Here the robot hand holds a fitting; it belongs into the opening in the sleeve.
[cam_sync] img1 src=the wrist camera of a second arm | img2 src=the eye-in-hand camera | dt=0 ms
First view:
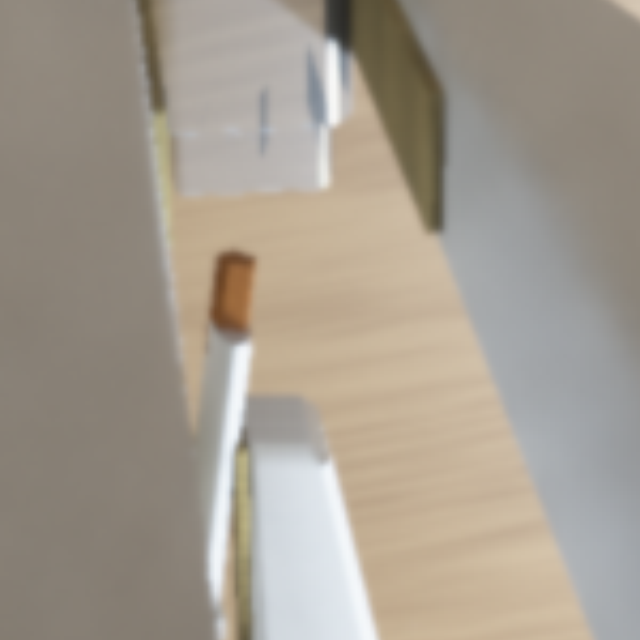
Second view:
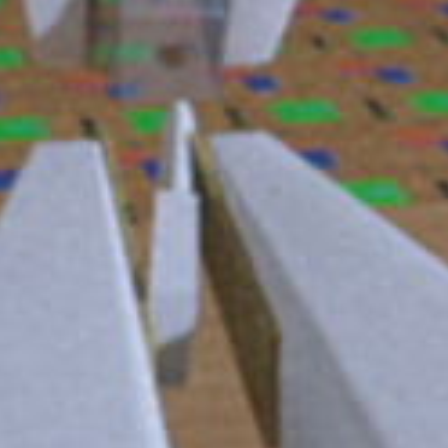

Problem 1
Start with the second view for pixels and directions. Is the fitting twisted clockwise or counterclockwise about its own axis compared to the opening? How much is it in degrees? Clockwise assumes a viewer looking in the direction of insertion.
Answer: Hard to tell from this view: probably between 7.0° clockwise and 28.0° counterclockwise. I'd look again from closer, or from another side.

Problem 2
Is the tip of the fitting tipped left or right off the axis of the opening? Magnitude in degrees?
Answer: 5.4° right

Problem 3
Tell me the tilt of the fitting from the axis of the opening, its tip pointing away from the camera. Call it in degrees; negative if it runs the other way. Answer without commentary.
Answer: 16.6

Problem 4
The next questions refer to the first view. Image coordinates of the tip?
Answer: (237,258)

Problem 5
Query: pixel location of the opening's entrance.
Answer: (242,148)

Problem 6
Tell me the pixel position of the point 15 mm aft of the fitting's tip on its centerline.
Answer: (217,428)

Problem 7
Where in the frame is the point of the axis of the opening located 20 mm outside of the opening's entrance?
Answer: (247,348)

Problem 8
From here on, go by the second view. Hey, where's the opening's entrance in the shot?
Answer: (169,59)

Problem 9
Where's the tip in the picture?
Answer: (177,117)

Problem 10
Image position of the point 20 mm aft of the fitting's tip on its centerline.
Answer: (174,189)

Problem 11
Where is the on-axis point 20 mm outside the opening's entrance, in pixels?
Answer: (195,160)

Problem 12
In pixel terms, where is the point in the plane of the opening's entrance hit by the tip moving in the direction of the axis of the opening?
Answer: (164,64)

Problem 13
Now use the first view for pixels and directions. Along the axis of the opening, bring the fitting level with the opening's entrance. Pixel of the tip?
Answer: (234,144)
